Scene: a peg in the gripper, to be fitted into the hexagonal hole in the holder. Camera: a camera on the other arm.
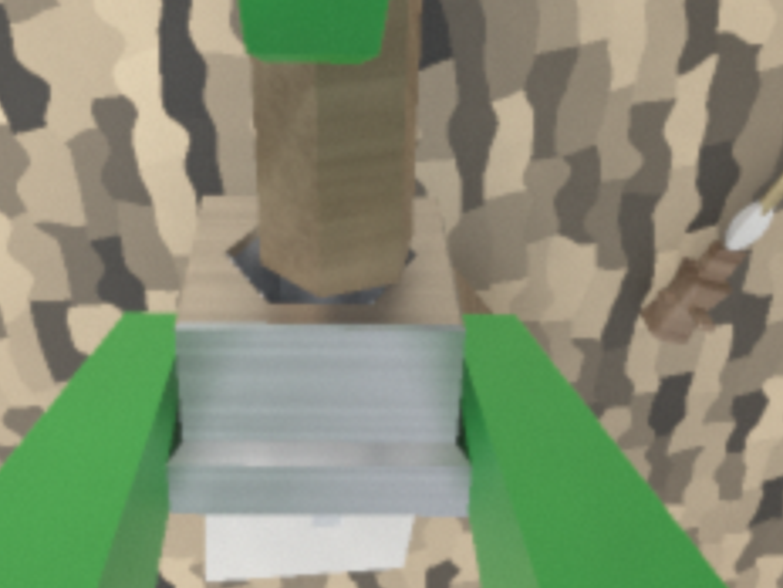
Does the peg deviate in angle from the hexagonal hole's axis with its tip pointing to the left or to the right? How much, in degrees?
1.1° right
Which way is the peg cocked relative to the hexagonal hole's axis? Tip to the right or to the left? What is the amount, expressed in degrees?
1.1° right
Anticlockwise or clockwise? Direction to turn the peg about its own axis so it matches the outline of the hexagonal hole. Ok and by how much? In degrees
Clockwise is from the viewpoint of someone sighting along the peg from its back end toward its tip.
16.8° clockwise
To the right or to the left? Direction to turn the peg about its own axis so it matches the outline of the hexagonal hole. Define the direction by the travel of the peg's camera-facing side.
left
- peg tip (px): (338, 249)
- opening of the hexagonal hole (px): (320, 253)
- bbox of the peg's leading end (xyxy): [263, 208, 411, 296]
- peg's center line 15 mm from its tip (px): (337, 119)
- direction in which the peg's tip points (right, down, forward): [0.01, 0.87, 0.49]
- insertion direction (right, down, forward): [0.00, 0.89, 0.46]
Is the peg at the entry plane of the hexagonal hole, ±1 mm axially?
yes
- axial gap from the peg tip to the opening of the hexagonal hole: 0 mm
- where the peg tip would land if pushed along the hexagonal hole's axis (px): (338, 253)
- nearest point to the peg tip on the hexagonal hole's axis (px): (320, 249)
